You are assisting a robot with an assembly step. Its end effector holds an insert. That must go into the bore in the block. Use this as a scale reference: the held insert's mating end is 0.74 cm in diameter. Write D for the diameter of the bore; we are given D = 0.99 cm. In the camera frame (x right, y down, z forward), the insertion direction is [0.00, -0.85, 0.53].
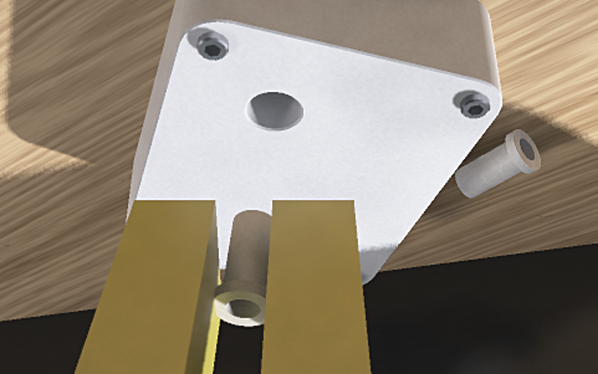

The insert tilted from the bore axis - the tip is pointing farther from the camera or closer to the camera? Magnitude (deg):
4.0 degrees farther
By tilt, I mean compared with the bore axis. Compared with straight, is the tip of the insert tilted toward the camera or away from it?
The tip is tilted 4.0° away from the camera.
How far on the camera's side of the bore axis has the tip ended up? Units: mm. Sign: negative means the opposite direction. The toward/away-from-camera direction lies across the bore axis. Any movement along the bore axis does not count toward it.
-1.5
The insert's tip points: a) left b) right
b
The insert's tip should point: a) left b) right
a
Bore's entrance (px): (273, 112)
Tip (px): (255, 223)
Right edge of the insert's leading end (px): (277, 225)
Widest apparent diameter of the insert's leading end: 44 px
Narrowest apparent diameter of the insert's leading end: 27 px
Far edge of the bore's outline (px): (273, 129)
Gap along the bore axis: 23.3 mm
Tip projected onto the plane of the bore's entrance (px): (258, 116)
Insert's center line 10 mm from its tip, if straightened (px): (253, 275)
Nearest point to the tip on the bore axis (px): (271, 219)
